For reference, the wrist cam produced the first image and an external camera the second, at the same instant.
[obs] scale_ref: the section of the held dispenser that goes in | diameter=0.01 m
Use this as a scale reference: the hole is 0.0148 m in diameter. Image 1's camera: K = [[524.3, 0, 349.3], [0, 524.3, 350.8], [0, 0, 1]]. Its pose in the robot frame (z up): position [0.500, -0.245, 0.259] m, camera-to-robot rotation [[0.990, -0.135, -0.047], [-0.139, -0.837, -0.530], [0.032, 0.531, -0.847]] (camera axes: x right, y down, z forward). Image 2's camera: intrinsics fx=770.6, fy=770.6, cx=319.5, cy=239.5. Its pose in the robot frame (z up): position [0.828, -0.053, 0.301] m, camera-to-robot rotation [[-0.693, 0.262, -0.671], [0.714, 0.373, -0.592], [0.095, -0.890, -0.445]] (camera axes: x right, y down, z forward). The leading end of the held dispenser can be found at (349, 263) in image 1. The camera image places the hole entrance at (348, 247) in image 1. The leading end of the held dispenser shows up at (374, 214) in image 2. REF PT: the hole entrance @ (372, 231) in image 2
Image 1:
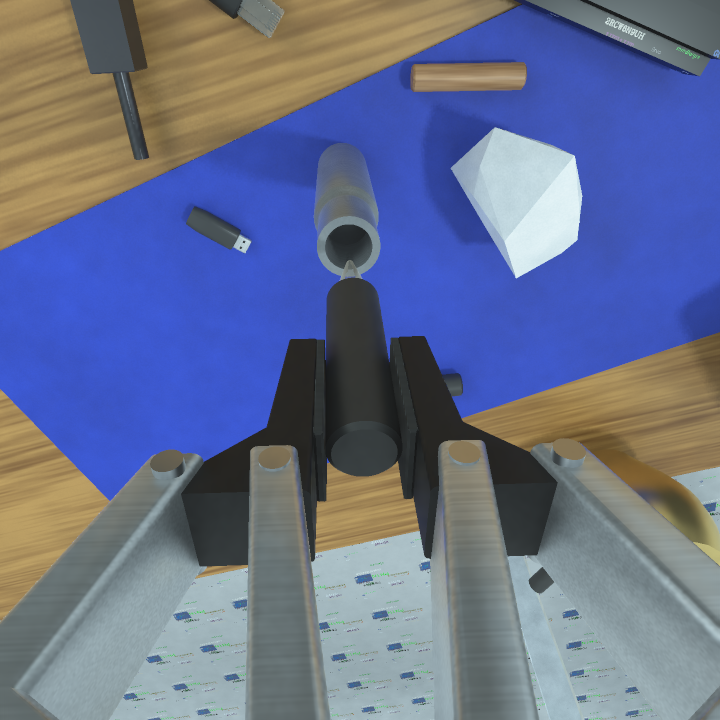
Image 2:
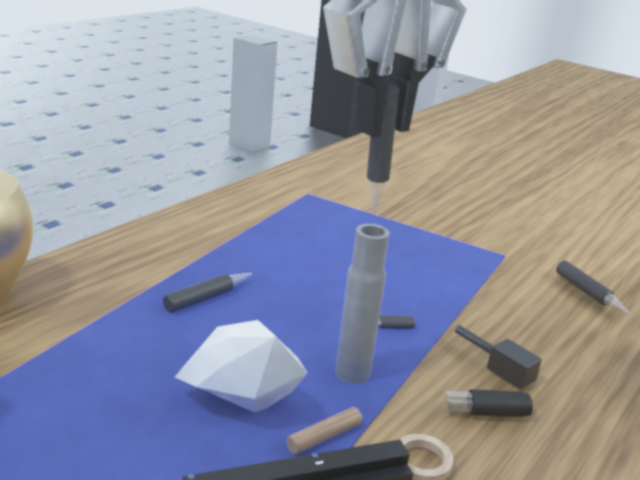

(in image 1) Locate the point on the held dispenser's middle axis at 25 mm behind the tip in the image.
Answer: (353, 305)

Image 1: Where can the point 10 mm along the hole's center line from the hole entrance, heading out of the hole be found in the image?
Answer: (349, 259)

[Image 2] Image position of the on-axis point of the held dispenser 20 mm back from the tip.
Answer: (377, 182)

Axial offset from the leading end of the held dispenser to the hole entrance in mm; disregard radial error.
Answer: 11 mm

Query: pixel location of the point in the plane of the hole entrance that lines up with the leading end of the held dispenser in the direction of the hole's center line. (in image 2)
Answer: (372, 230)

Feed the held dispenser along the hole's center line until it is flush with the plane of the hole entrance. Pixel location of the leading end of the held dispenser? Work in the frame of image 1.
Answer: (348, 249)

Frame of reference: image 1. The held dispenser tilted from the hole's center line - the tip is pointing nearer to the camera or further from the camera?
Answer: Nearer

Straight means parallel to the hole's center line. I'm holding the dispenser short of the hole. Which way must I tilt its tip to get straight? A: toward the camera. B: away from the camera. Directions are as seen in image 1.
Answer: B

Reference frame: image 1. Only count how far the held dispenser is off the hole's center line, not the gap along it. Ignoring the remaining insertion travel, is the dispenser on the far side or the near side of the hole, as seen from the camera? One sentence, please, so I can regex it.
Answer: It is on the far side.

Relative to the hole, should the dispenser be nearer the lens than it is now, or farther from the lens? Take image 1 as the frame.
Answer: Nearer

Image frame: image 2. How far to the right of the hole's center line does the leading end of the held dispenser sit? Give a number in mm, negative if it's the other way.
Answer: -1

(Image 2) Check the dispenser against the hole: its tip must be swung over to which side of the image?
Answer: Left
